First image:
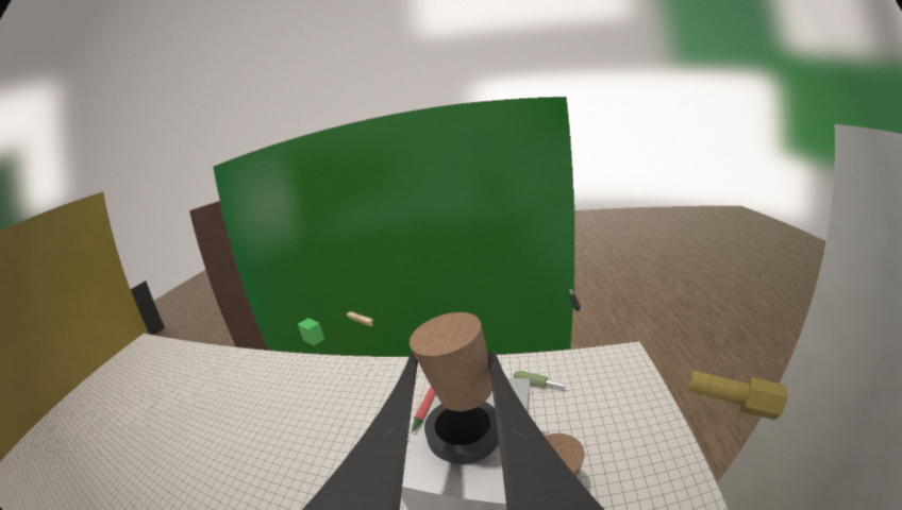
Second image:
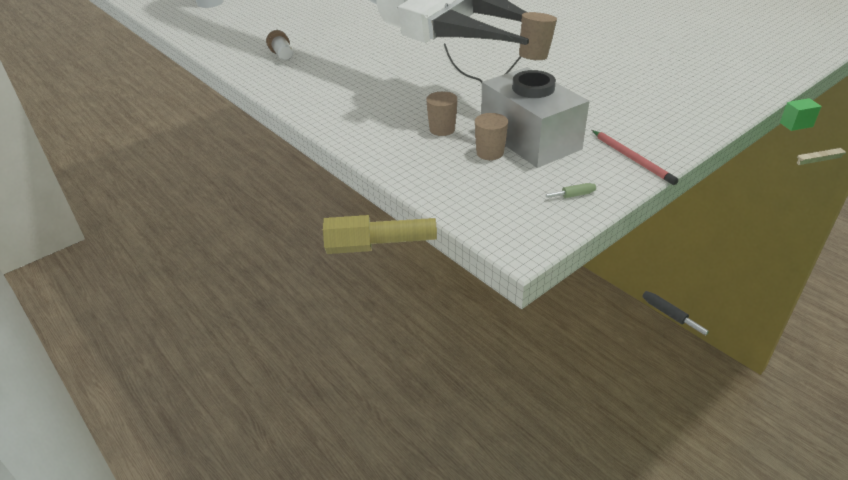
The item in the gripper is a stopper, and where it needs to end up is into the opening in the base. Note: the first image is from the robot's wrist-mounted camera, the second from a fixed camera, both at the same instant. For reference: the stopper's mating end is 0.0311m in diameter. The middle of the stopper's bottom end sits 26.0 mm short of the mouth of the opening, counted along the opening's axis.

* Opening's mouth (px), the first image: (462, 423)
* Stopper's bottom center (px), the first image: (465, 390)
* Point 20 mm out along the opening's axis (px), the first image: (458, 399)
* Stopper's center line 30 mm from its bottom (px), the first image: (449, 344)
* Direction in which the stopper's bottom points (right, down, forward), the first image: [0.27, 0.90, 0.33]
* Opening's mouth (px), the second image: (534, 79)
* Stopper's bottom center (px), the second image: (533, 55)
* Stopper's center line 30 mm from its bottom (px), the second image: (538, 24)
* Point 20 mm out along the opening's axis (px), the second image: (535, 60)
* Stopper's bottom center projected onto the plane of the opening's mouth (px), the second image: (531, 80)
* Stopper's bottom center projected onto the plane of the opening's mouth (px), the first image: (470, 423)
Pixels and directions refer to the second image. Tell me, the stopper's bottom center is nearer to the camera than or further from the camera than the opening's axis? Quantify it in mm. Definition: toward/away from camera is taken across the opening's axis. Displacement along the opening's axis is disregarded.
Nearer, 3.4 mm
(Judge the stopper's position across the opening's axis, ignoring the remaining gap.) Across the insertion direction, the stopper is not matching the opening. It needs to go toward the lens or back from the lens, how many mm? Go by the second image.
Back from the lens, 3.4 mm.
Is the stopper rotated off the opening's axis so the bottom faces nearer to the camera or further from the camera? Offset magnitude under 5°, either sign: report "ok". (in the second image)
Nearer
